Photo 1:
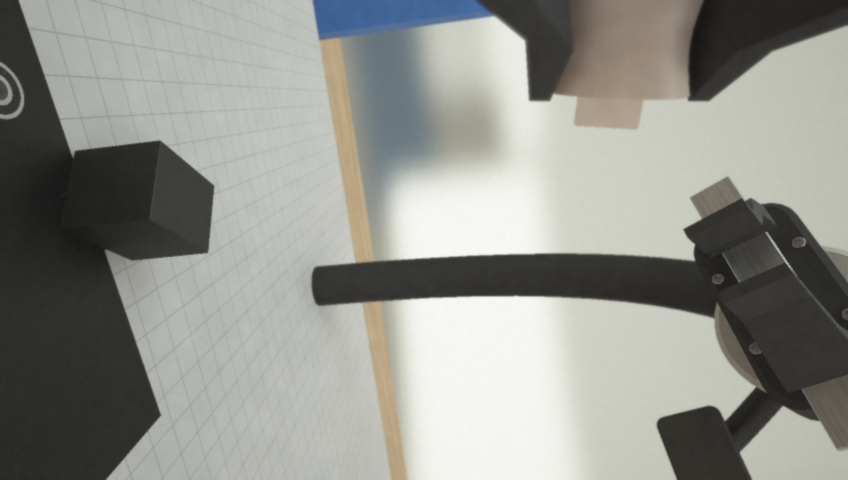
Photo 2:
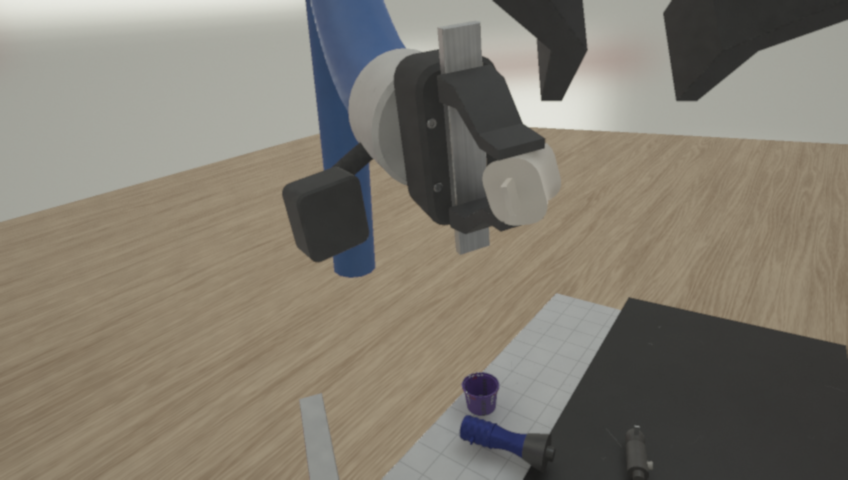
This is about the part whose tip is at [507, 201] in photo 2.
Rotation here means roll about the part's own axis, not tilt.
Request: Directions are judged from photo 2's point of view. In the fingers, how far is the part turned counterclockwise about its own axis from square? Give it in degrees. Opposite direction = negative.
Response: 15.5
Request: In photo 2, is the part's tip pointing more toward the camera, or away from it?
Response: Toward
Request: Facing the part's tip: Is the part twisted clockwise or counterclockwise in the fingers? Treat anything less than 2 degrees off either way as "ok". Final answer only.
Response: Counterclockwise
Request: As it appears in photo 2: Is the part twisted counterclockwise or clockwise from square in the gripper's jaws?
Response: Counterclockwise
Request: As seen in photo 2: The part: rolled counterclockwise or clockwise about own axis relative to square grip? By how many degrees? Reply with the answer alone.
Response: Counterclockwise, 15.5 degrees
